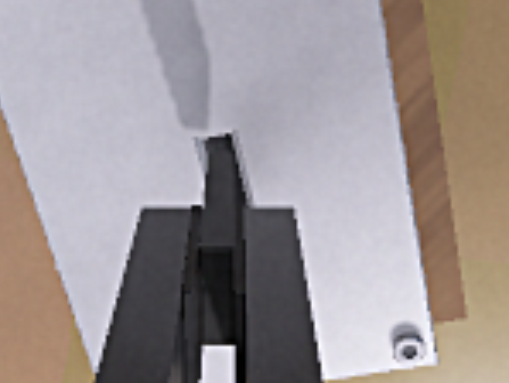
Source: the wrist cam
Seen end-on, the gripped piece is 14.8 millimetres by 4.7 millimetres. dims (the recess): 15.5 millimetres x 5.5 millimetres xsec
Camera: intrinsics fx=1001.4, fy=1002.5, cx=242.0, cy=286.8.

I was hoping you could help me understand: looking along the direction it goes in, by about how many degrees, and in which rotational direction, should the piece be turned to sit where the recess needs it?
12.7° counterclockwise
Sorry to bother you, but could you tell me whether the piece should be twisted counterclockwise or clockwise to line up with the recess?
Counterclockwise
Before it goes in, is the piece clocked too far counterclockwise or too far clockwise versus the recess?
clockwise
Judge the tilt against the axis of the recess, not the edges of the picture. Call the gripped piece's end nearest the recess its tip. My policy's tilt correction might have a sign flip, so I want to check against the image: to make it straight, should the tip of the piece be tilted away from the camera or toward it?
The tip should be tilted toward the camera.
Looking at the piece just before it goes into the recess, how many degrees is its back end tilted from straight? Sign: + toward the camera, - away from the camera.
+6.3°
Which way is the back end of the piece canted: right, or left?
It's canted right.
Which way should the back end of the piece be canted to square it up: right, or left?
It should be canted left.
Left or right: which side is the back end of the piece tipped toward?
Right
